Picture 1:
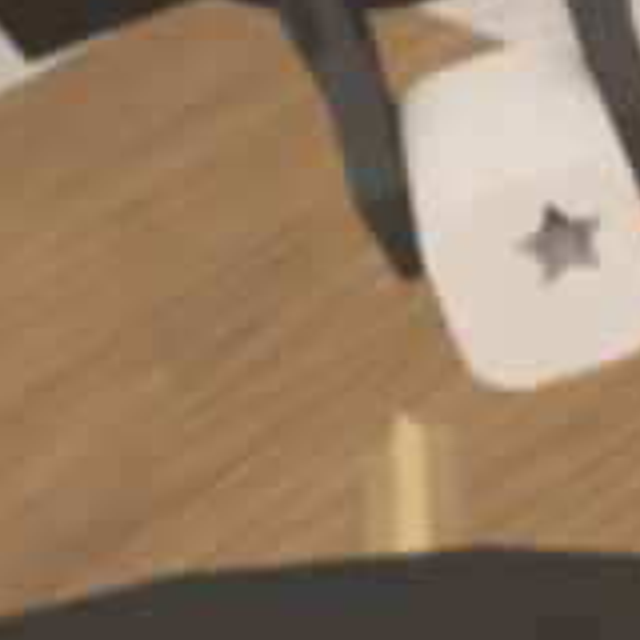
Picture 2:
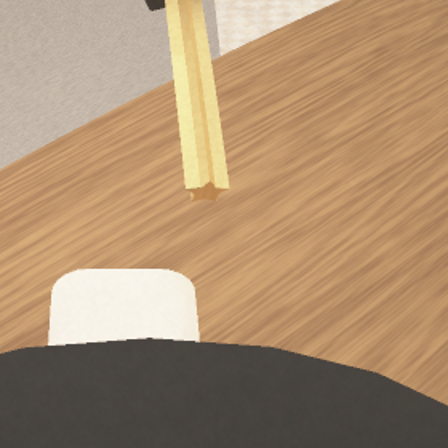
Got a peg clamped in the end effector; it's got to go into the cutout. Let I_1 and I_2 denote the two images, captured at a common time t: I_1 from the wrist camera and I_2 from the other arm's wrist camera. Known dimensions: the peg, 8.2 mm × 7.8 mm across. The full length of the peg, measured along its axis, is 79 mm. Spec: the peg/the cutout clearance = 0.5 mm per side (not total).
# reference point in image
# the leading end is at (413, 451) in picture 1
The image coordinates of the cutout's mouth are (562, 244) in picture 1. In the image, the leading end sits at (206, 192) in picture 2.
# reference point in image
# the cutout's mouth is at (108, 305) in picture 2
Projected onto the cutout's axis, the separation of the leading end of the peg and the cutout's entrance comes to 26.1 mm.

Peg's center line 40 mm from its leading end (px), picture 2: (186, 34)
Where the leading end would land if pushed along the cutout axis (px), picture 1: (391, 296)
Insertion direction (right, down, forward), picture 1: [-0.08, -0.57, 0.82]
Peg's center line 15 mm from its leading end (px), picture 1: (417, 514)
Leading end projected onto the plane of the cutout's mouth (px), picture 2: (221, 302)
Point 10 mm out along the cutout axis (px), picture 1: (578, 297)
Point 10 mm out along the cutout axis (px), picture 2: (108, 259)
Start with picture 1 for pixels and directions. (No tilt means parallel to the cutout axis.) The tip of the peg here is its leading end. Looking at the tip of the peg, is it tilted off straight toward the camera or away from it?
Away
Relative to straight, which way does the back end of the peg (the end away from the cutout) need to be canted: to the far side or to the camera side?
Far side
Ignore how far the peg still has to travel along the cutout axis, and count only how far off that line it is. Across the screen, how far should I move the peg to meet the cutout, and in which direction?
18.2 mm to the right
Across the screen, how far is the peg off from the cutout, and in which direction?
18.2 mm to the left
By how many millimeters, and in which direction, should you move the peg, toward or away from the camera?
1.6 mm toward the camera
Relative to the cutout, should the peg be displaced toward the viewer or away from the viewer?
Toward the viewer
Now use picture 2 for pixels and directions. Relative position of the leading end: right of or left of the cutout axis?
Right
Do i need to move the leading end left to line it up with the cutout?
Yes
